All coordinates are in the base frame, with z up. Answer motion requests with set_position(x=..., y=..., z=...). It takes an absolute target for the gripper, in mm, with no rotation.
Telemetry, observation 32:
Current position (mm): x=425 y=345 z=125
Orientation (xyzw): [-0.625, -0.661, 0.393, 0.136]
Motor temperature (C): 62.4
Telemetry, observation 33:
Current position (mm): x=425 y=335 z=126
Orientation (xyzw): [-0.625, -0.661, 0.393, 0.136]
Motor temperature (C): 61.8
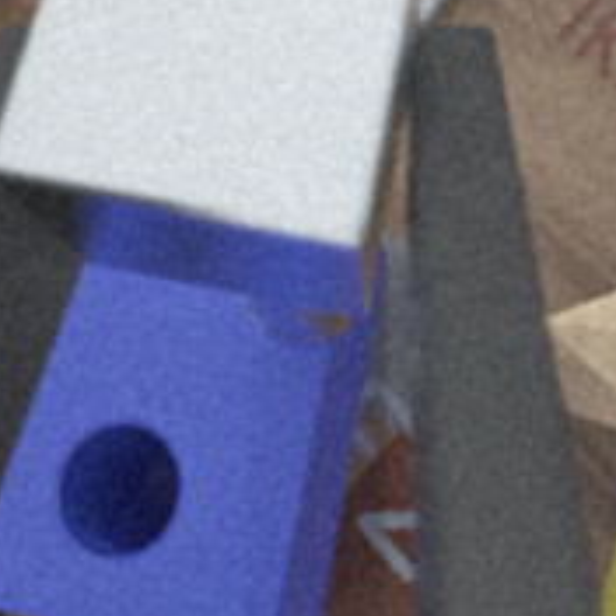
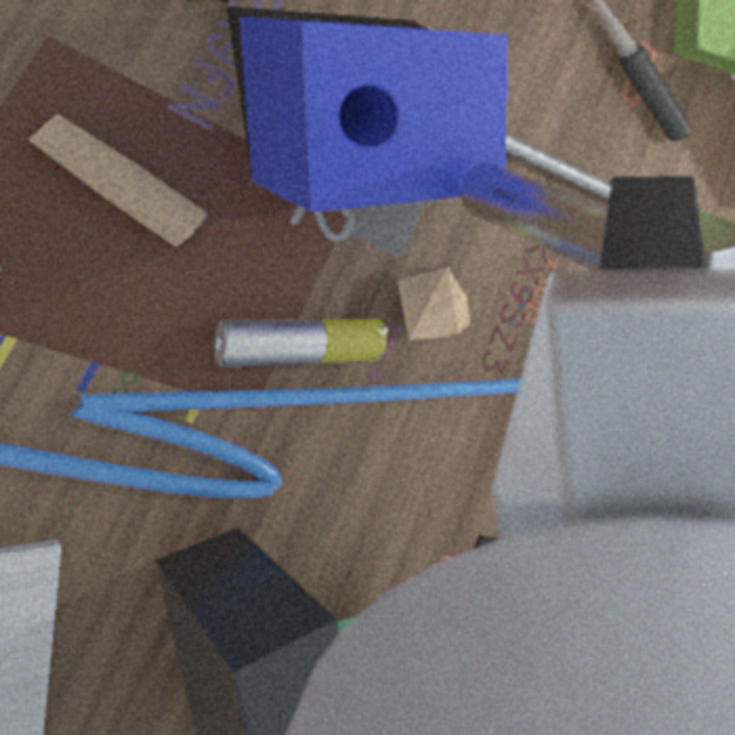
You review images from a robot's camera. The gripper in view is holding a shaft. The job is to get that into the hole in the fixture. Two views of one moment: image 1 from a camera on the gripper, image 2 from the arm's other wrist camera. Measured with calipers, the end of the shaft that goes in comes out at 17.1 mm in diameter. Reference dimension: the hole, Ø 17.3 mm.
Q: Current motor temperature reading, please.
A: 61.8 C
